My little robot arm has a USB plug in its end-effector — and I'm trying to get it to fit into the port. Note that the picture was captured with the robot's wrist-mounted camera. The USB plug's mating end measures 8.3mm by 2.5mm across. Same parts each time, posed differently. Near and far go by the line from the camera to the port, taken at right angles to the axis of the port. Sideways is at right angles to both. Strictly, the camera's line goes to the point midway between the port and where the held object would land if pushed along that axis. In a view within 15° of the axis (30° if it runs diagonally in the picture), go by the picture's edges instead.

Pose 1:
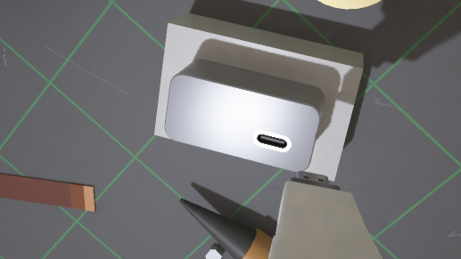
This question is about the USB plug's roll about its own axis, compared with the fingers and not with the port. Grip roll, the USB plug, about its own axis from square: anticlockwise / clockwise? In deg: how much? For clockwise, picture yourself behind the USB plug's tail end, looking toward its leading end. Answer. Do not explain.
0°

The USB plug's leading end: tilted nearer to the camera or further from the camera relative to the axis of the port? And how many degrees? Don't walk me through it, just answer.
further, 6°

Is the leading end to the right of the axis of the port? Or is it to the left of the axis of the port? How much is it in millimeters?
right, 12.8 mm

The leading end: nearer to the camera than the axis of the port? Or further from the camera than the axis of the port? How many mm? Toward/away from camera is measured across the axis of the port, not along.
0.0 mm
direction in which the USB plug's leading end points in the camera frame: [0.01, -0.20, 0.98]

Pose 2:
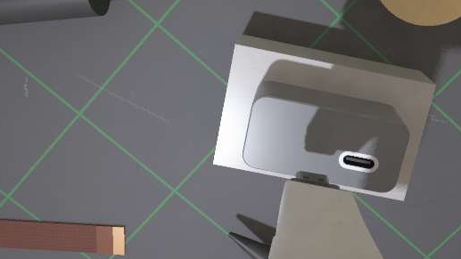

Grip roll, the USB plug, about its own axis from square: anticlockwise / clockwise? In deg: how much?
anticlockwise, 2°

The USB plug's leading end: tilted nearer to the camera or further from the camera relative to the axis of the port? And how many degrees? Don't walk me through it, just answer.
0°

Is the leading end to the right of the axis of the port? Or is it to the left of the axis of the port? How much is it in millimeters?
left, 12.6 mm
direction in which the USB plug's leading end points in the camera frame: [0.01, -0.20, 0.98]

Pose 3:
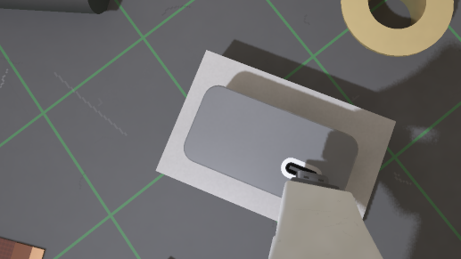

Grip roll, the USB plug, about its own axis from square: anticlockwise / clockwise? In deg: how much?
clockwise, 1°

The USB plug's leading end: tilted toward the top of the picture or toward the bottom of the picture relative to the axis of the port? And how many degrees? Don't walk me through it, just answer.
up, 22°

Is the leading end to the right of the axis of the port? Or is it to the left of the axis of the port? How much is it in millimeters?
right, 2.6 mm

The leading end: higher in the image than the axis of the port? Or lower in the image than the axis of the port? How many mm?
lower, 1.1 mm
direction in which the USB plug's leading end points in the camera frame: [0.01, -0.20, 0.98]

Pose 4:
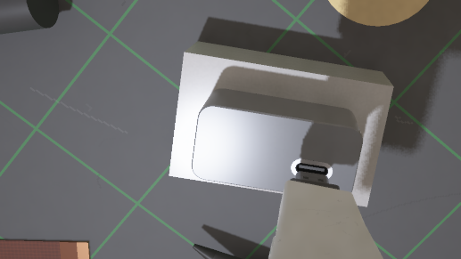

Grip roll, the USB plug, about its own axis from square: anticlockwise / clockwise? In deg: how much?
anticlockwise, 2°

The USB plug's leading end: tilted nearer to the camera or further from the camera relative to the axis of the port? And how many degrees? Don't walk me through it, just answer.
0°

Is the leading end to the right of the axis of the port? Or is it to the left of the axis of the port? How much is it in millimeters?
left, 0.1 mm

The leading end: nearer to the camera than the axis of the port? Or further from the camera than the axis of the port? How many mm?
0.0 mm
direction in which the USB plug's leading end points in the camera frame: [0.01, -0.20, 0.98]

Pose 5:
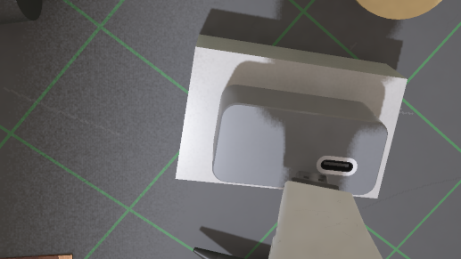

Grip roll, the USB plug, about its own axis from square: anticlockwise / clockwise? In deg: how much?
0°

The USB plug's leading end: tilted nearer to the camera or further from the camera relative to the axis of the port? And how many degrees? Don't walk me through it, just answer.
further, 5°

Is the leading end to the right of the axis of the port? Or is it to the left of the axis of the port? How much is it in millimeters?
left, 6.9 mm
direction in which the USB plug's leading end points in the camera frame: [0.01, -0.20, 0.98]
